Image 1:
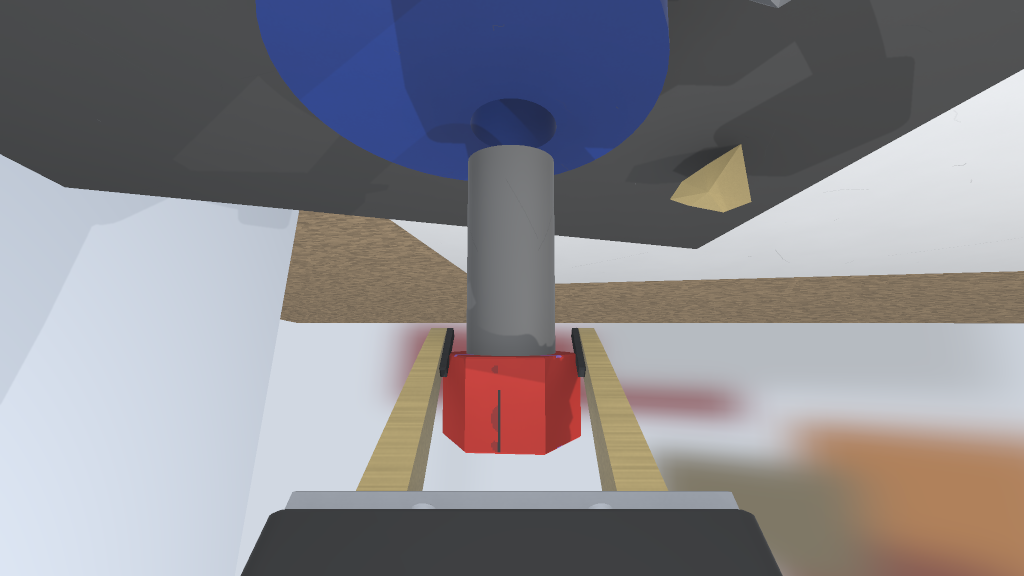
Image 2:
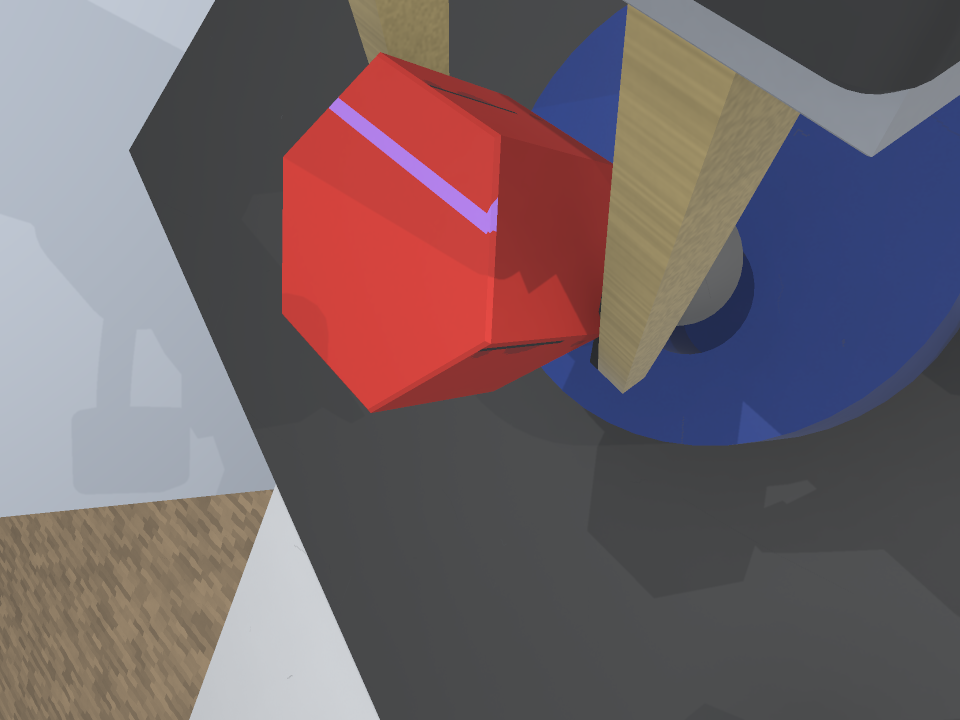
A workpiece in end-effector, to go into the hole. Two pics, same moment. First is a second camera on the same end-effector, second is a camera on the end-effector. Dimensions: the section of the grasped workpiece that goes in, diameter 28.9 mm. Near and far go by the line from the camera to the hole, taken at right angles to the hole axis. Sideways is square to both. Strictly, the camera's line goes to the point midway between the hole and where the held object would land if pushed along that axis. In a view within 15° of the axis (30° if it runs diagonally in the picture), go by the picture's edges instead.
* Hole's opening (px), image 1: (513, 127)
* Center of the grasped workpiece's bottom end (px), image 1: (511, 163)
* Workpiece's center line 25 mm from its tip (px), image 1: (510, 235)
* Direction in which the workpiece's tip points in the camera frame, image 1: [0.00, -1.00, 0.08]
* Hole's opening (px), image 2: (689, 291)
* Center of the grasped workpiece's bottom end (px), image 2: (678, 260)
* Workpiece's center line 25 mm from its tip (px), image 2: (624, 256)
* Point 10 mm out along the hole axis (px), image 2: (674, 285)
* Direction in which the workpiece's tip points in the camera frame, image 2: [0.63, -0.07, 0.77]
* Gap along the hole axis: 17.6 mm
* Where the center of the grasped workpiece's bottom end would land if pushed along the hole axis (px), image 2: (704, 273)
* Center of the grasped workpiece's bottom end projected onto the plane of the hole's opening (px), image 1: (513, 117)
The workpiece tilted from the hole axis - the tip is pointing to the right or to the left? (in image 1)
Left
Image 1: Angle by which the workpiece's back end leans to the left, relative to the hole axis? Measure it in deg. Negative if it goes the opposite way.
-2.9
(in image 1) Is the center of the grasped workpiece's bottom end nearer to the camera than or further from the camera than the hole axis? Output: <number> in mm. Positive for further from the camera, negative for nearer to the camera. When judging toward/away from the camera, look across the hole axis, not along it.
-5.6
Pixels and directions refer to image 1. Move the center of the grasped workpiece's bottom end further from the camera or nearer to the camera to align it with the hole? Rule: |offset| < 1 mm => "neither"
Further
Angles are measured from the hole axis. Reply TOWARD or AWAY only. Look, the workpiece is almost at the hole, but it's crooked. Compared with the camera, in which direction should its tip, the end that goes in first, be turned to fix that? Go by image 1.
AWAY
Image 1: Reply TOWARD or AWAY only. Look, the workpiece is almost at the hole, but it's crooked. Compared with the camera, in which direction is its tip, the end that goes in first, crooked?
TOWARD
